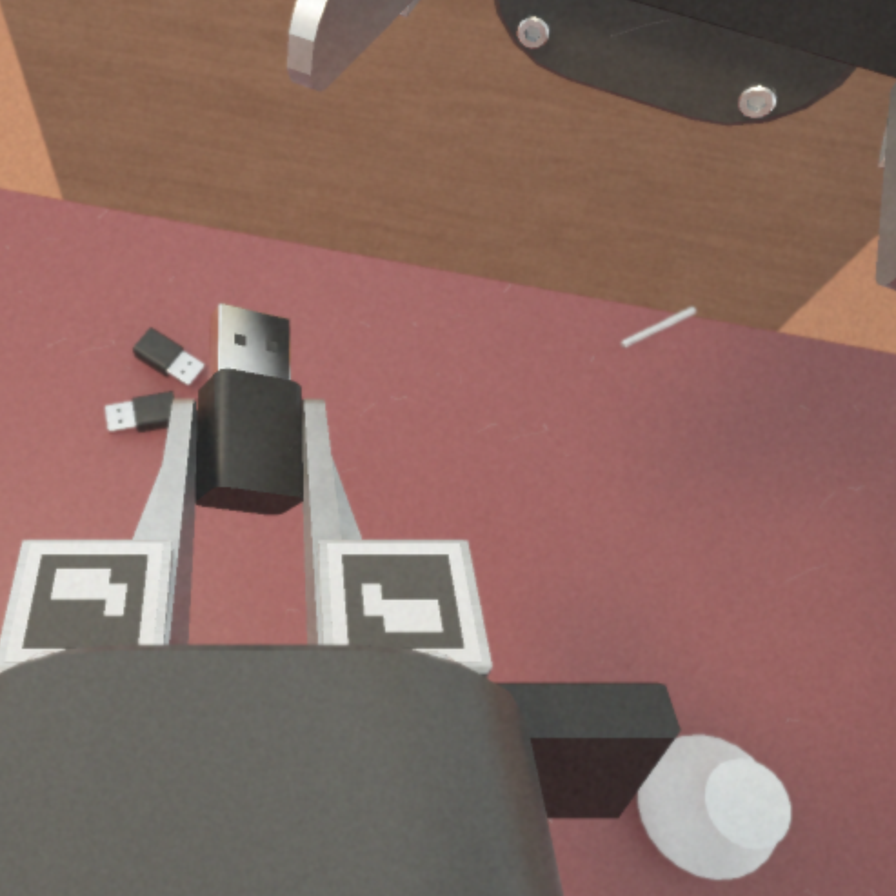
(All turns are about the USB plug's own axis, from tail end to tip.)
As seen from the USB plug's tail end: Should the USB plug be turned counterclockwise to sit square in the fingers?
Yes

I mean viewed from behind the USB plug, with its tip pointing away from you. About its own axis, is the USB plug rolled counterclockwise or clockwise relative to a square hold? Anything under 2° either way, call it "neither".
Clockwise

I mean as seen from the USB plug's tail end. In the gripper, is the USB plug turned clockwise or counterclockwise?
Clockwise

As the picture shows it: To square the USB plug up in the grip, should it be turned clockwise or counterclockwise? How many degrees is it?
Counterclockwise, 25°

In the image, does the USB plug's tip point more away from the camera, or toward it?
Away
